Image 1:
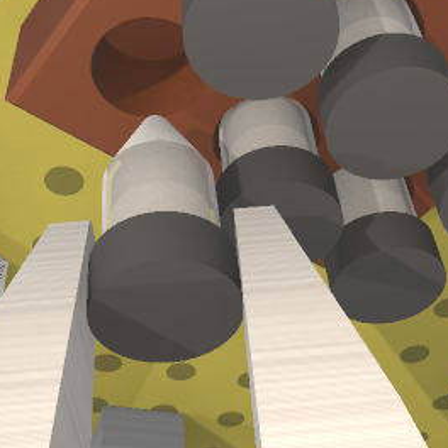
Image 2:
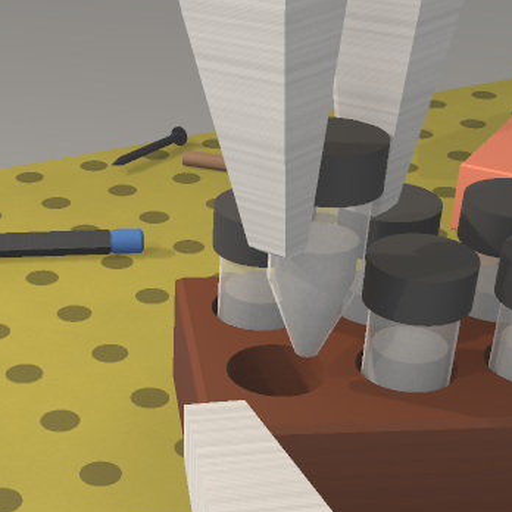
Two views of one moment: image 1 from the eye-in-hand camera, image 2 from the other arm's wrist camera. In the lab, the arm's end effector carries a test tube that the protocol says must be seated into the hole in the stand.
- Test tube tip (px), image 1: (155, 125)
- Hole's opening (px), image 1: (150, 70)
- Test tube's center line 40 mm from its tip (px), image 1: (164, 282)
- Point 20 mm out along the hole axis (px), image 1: (150, 136)
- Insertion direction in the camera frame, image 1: [-0.07, -0.71, 0.70]
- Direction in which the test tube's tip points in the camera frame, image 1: [-0.11, -0.69, 0.71]
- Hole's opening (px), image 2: (276, 369)
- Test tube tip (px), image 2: (306, 351)
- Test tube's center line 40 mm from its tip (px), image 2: (325, 167)
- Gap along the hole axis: 0.75 cm
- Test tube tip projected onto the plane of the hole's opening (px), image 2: (303, 382)
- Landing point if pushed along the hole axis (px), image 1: (155, 102)
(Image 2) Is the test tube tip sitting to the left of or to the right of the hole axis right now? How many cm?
Right, 0.58 cm
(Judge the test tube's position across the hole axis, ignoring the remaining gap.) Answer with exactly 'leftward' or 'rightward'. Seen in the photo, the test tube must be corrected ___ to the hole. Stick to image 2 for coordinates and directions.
leftward
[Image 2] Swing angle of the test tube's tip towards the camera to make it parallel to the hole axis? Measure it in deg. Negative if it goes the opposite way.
-2.1
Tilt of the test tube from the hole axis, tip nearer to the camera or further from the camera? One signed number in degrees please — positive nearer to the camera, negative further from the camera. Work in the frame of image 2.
2.1
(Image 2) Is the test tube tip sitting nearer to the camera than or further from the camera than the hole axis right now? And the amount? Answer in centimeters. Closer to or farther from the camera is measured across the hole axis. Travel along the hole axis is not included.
Nearer, 0.43 cm
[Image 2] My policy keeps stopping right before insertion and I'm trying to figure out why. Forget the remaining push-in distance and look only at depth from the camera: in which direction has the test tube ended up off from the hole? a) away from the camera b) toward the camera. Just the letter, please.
b
